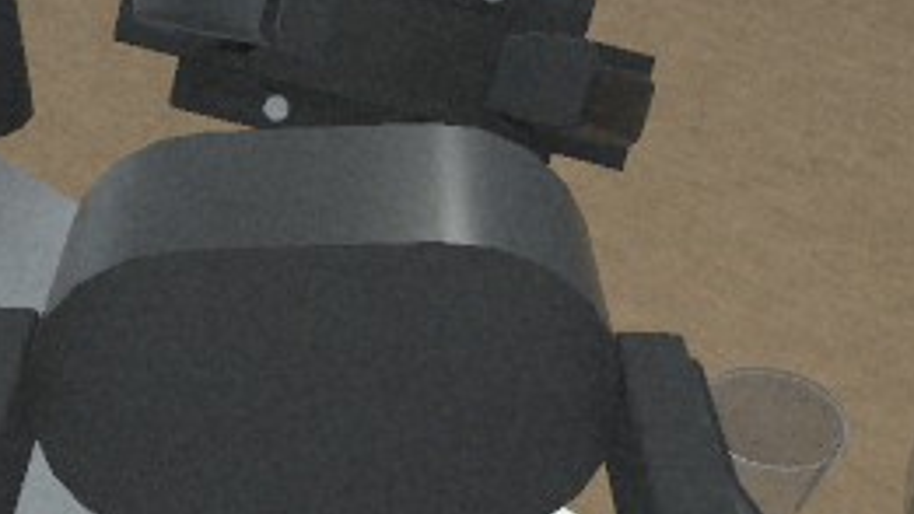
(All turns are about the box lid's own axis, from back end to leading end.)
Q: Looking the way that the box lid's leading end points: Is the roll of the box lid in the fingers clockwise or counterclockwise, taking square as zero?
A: counterclockwise
